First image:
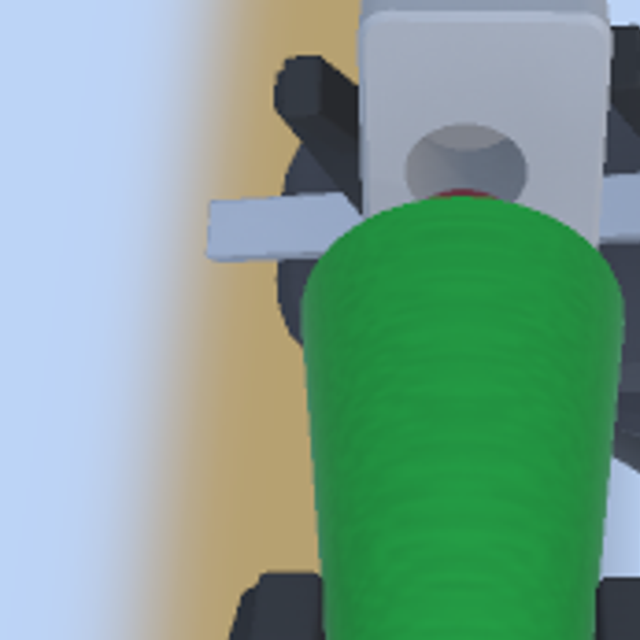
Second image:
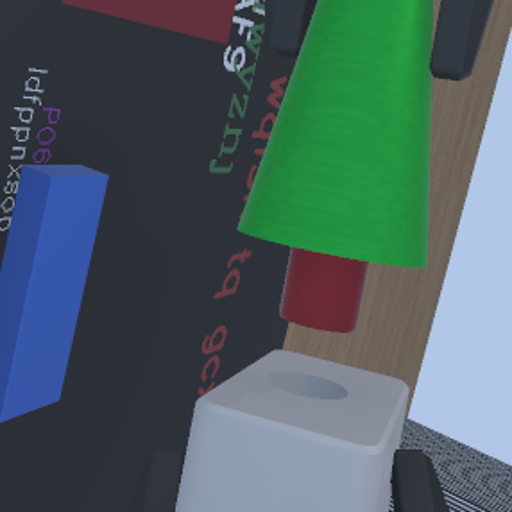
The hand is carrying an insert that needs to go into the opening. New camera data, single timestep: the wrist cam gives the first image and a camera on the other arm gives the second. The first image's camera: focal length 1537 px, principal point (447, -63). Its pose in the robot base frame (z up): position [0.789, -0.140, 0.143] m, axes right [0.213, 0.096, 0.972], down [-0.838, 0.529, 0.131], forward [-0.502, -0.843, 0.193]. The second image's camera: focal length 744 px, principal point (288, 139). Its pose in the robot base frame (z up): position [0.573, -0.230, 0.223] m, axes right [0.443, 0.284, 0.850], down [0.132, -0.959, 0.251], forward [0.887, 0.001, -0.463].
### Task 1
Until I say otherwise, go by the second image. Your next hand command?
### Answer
It's lined up and straight, so slide it straight in.
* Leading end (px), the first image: (463, 234)
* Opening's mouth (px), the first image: (465, 172)
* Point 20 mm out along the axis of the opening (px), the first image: (464, 305)
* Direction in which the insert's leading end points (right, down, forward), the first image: [0.02, -0.51, 0.86]
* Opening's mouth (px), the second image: (307, 384)
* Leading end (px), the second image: (317, 322)
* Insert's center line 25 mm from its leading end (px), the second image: (345, 169)
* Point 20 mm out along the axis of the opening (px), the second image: (330, 260)
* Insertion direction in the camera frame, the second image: [-0.18, 0.98, -0.05]
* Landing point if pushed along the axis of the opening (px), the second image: (306, 384)
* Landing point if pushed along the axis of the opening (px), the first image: (464, 172)
